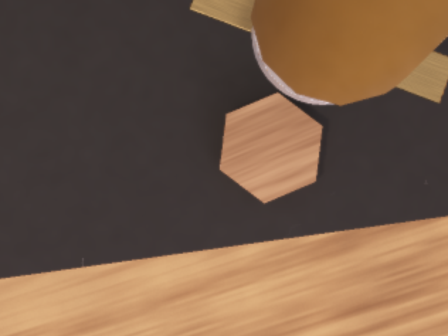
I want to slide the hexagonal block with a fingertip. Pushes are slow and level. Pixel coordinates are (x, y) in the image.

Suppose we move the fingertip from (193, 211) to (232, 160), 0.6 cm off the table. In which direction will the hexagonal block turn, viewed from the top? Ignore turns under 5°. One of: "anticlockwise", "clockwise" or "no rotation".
clockwise
